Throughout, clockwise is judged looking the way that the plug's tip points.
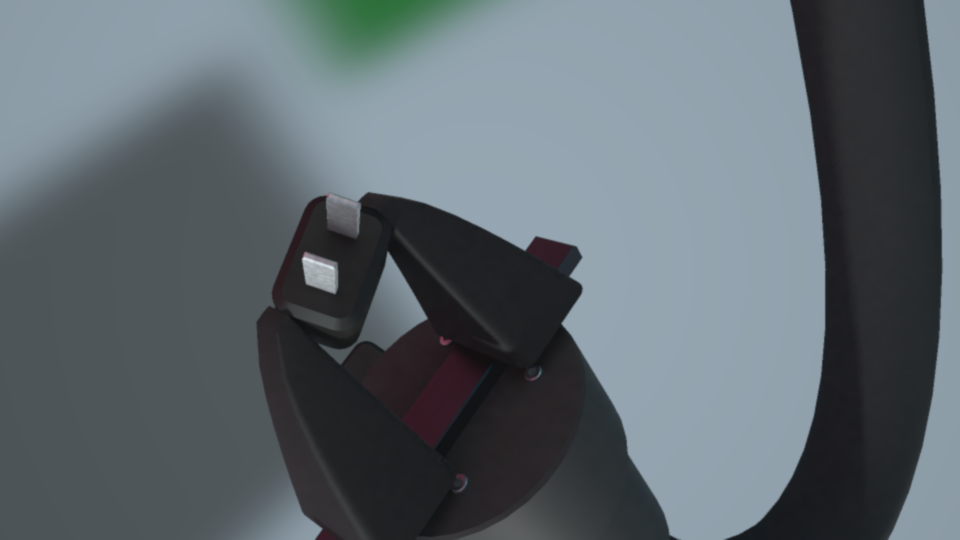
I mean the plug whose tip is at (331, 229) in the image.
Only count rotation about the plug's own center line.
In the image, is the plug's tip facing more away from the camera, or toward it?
toward
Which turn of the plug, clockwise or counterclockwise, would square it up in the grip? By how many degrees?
counterclockwise, 18 degrees
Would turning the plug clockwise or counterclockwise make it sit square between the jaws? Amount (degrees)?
counterclockwise, 18 degrees
